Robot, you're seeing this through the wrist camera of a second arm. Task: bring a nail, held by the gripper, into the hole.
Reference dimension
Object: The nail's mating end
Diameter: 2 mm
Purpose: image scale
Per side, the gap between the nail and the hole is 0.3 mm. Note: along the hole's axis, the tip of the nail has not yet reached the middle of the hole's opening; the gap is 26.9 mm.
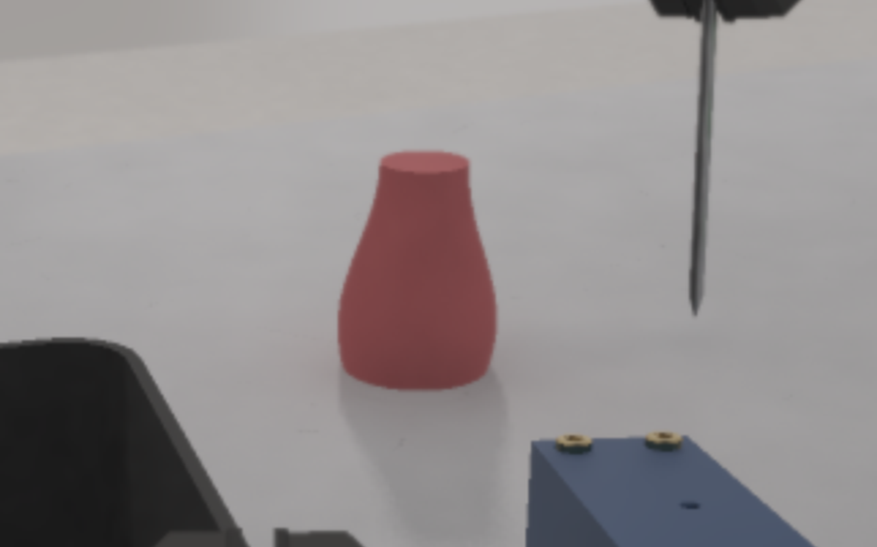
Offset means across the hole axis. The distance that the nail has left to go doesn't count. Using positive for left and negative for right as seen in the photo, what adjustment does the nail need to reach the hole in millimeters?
-2 mm

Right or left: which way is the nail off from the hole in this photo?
It's off to the left.

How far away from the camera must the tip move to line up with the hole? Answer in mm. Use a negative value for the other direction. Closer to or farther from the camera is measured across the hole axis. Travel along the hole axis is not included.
1

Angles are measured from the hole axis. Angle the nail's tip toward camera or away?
away

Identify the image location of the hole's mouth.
[690, 505]

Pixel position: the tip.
[695, 317]

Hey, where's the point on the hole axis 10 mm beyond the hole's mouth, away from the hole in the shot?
[696, 437]

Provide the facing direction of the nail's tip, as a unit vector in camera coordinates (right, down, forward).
[0.05, 0.95, 0.30]

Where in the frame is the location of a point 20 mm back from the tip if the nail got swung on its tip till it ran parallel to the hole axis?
[708, 166]

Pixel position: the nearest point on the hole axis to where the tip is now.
[707, 316]

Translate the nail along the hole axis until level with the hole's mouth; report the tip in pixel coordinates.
[678, 505]
